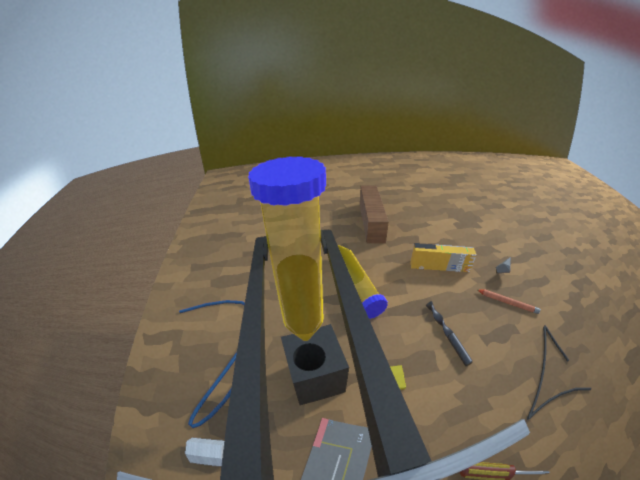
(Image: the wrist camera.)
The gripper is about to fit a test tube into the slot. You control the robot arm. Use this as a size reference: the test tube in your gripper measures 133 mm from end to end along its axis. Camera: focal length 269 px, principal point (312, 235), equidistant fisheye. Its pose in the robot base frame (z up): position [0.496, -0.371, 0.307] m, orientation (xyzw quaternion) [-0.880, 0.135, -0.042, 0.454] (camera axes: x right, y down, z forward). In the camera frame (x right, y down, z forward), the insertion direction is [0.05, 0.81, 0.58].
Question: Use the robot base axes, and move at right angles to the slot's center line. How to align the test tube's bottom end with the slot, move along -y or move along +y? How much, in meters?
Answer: 0.003 m +y
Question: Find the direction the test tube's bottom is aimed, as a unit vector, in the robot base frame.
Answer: [0.00, 0.00, -1.00]
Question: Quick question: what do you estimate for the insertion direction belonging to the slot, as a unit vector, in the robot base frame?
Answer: [0.00, 0.00, -1.00]
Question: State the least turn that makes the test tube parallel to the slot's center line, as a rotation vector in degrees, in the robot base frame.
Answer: [0, 0, 0]
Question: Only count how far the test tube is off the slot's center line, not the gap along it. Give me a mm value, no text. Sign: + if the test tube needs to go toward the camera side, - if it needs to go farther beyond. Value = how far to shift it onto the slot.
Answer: -3
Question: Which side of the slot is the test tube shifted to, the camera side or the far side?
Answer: The camera side, 3 mm.
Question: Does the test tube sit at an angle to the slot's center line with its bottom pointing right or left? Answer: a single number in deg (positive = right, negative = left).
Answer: 0
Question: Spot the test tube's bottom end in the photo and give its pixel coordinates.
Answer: (305, 337)
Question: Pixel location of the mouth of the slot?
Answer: (309, 356)
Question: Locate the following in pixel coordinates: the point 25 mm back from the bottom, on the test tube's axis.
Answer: (303, 318)
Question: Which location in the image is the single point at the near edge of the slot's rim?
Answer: (311, 371)
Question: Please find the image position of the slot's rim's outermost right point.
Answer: (325, 354)
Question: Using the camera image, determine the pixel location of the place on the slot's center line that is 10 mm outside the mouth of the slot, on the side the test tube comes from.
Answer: (308, 351)
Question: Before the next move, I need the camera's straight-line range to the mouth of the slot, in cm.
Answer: 24.6 cm
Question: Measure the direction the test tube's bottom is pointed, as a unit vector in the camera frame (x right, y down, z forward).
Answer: [0.05, 0.81, 0.58]
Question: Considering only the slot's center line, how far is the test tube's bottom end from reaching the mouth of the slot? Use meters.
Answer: 0.038 m
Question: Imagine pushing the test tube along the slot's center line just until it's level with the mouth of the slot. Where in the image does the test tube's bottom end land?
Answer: (308, 359)
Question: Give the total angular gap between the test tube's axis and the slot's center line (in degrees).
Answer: 0
